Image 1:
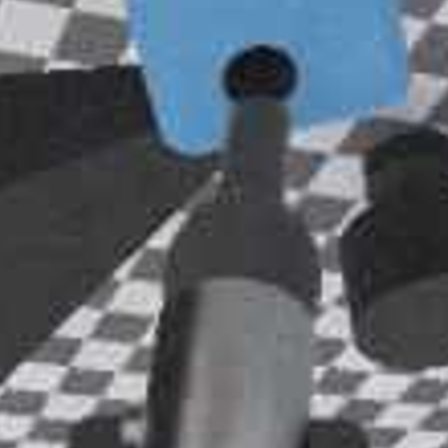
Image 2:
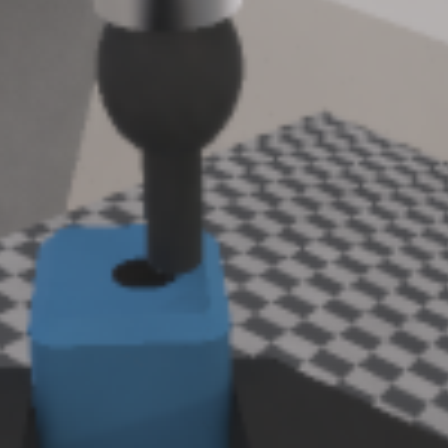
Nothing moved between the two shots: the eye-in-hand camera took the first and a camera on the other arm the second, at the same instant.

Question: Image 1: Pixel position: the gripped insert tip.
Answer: [259, 120]
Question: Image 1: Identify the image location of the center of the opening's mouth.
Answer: [259, 78]
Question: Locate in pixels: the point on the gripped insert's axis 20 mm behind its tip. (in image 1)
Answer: [242, 275]
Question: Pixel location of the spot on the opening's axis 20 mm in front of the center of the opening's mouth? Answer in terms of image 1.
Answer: [274, 228]
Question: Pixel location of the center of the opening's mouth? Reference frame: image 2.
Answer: [145, 273]
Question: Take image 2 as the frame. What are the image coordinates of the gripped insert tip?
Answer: [175, 259]
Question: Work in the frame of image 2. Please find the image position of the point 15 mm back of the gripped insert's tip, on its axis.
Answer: [171, 125]
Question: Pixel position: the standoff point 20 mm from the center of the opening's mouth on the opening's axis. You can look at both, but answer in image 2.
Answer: [139, 82]
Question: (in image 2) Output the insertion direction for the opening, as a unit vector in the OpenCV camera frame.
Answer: [0.03, 0.88, 0.48]
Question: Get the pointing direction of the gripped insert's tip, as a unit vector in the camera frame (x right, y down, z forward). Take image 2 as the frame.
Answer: [0.04, 0.81, 0.59]
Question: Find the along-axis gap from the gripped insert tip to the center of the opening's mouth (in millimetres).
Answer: 1.8
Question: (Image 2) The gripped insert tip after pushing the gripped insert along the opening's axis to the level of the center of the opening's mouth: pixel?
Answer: [175, 275]
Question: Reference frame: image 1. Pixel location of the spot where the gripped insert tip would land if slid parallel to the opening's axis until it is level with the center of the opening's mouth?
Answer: [258, 107]
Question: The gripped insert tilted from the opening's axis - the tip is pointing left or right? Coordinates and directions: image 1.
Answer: right
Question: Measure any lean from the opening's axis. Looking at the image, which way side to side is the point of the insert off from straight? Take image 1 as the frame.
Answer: Right
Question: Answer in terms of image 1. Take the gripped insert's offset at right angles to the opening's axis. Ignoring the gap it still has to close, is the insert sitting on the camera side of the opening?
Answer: No
